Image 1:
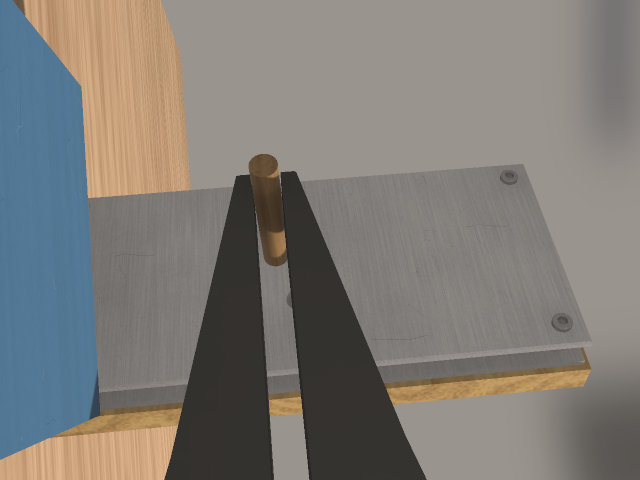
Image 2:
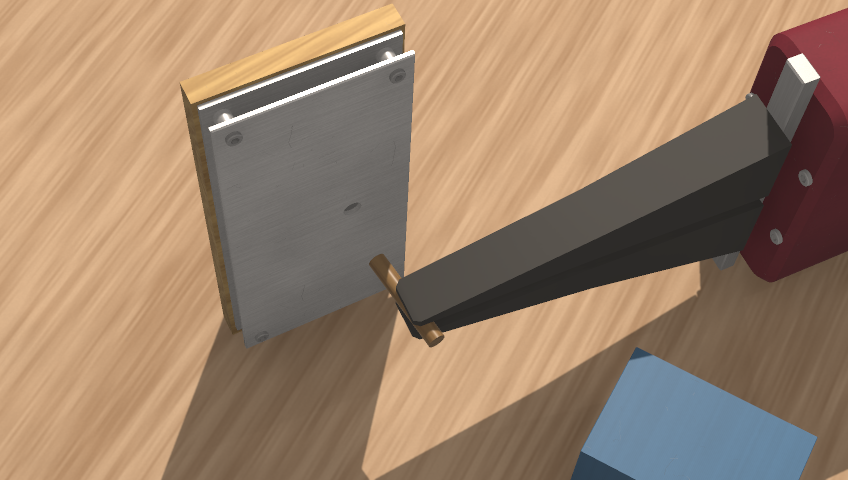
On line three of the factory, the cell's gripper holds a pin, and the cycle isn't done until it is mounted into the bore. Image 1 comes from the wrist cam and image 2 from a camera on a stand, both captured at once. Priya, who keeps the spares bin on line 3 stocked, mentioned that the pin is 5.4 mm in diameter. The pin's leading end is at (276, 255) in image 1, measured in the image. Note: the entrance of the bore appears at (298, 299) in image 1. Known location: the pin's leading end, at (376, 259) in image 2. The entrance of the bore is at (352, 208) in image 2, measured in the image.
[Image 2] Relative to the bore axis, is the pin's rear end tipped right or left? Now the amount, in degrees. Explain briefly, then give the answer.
Tip at (376, 259)
30 mm back along its center line: (434, 338)
If it were straight, that would be at (422, 342)
The difference has a component of 12.5 px right
At about 3.52 px/mm, that's 12.5 / 3.52 = 3.6 mm
Its rear end leans asin(3.6 / 30) = 7° that way, so its tip points left
Answer: 7 deg right
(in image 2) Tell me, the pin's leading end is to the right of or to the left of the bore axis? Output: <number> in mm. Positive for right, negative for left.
-1.1
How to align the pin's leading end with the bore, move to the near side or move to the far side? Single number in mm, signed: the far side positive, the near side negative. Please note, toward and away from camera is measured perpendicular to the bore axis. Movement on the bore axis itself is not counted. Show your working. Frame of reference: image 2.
Image 2: tip at (376, 259), bore at (352, 208)
Image 1: tip at (276, 255), bore at (298, 299)
Let g be the gap along the axis, d the offset away from image 2's camera, and s the offset to the right in image 2
s ≈ -1.1 mm
In image 2 it looks 16.4 mm out along the axis: 0.88 g + 0.48 d = 16.4
In image 1 it looks -4.4 mm across the axis (right is positive): -0.96 d + 0.29 s = -4.4
Solving: g = 16.3 mm, d = 4.3 mm
Answer: -4.3
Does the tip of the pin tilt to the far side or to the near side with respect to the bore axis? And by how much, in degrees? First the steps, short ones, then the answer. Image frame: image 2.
Tip at (376, 259)
30 mm back along its center line: (434, 338)
If it were straight, that would be at (422, 342)
The difference has a component of 2.6 px to the far side
At about 1.33 px/mm, that's 2.6 / 1.33 = 2.0 mm
Its rear end leans asin(2.0 / 30) = 4° that way, so its tip points to the near side
Answer: 4 deg to the near side
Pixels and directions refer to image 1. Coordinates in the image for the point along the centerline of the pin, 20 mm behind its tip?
(268, 201)
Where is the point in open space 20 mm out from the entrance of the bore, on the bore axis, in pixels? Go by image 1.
(296, 243)
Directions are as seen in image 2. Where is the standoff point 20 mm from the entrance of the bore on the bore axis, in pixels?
(382, 262)
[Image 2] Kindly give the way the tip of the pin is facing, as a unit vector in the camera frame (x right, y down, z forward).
[-0.56, -0.74, 0.37]
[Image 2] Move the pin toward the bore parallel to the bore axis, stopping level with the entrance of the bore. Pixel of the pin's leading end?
(352, 216)
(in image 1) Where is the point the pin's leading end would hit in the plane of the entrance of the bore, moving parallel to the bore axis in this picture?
(279, 300)
